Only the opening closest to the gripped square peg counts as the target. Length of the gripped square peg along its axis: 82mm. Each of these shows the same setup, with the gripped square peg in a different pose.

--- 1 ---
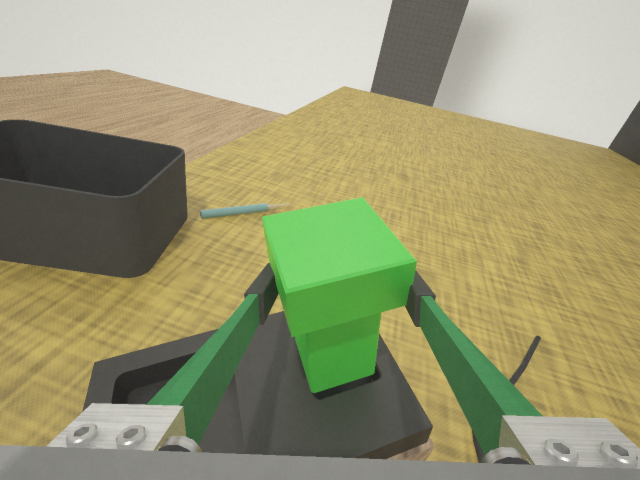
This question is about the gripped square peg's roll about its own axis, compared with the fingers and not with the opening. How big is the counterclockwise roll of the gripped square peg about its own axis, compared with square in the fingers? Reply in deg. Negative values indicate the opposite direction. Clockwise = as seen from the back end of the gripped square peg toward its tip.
20
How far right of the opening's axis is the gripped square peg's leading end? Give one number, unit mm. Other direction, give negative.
-2
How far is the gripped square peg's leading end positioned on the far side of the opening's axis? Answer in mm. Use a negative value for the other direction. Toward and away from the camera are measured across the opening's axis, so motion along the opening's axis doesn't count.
0
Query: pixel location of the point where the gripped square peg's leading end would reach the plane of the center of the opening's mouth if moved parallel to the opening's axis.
[333, 358]

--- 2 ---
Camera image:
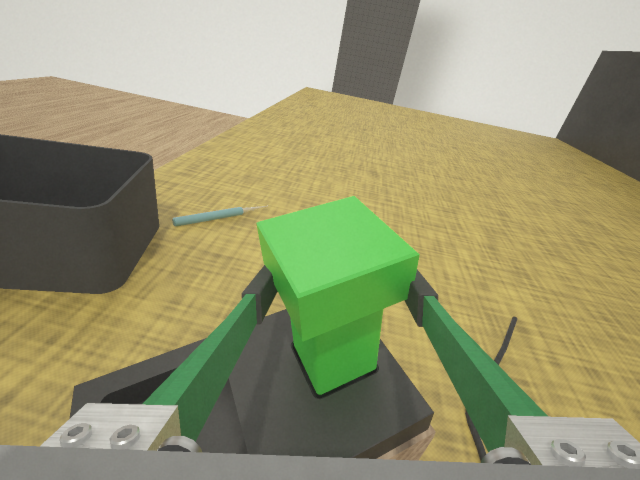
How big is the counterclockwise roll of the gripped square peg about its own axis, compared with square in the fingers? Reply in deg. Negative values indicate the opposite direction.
27
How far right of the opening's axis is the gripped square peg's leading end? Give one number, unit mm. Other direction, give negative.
0
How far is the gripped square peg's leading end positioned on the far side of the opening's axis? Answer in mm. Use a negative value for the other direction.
0
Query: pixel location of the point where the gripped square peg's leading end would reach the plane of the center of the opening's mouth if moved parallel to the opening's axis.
[333, 355]

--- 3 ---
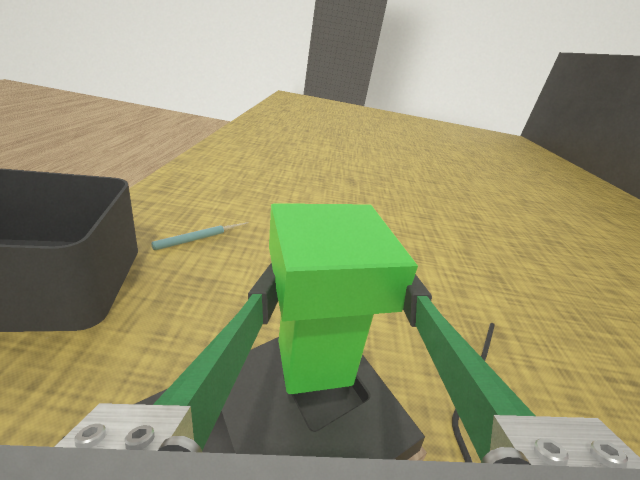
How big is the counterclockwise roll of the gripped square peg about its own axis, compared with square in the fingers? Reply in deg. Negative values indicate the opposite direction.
16
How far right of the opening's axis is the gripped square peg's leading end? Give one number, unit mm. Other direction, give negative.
-5
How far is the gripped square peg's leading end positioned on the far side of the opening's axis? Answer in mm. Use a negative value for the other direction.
3
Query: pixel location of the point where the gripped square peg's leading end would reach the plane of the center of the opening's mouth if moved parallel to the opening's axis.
[315, 380]

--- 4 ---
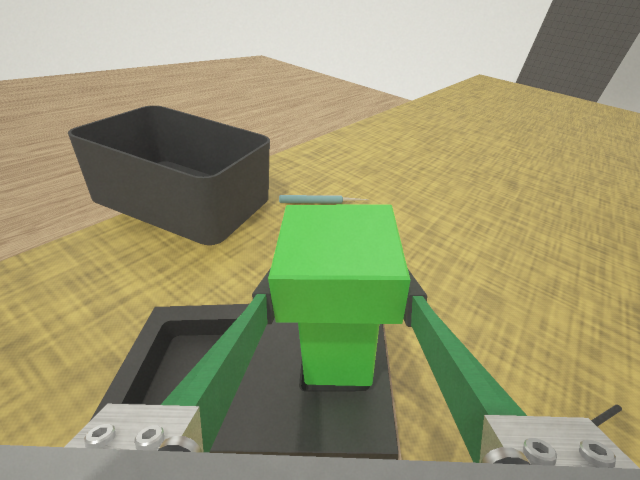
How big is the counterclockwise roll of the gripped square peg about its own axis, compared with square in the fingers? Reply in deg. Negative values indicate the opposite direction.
0
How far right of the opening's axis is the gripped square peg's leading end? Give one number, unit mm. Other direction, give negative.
2
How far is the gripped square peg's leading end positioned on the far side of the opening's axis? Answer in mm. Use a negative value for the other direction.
-4
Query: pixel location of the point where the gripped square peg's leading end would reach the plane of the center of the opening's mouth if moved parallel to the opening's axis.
[339, 364]

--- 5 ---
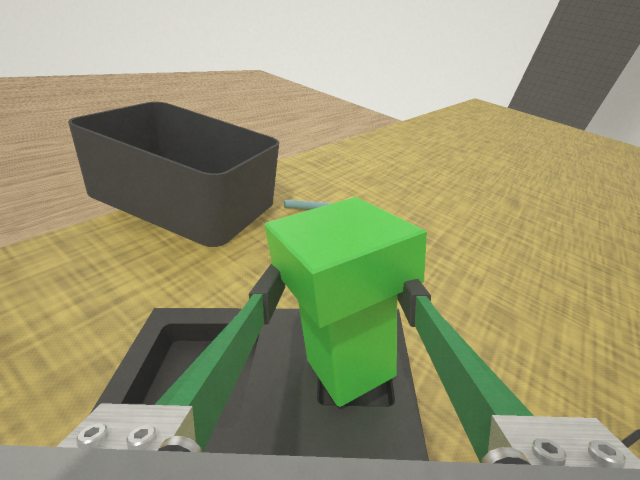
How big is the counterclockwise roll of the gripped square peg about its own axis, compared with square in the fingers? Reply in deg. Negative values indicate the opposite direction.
30
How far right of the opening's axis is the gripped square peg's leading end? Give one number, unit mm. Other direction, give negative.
-2
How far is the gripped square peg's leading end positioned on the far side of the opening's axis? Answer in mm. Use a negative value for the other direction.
0
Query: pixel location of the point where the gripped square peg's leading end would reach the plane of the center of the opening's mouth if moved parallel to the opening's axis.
[350, 369]

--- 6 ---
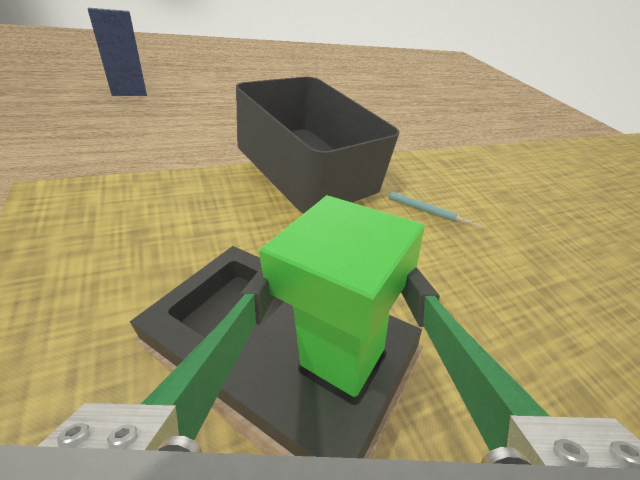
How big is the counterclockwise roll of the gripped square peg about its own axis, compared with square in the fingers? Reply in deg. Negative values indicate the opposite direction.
-31
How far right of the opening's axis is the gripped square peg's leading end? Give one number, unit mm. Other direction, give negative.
0
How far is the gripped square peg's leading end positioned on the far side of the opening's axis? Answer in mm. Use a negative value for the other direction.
0
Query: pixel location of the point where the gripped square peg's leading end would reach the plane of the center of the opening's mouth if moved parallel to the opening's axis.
[342, 360]

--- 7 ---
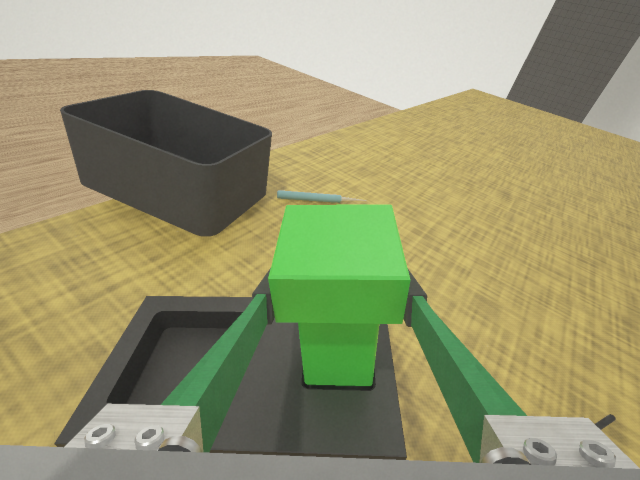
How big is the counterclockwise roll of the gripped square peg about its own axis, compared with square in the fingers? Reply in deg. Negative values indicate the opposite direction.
0
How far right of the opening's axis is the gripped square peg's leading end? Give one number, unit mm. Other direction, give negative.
0
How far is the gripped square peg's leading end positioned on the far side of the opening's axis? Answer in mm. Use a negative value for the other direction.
0
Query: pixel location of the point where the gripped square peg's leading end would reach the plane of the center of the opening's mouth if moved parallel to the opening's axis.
[338, 356]

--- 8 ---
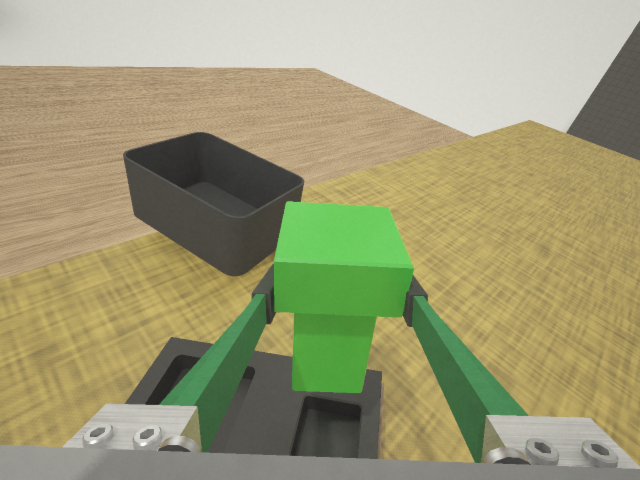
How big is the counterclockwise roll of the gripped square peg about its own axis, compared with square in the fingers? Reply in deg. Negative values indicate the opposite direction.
3
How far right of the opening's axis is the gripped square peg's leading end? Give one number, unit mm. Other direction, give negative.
0
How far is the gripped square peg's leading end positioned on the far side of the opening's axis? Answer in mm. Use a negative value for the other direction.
11
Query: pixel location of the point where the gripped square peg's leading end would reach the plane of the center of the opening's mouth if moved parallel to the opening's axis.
[327, 409]
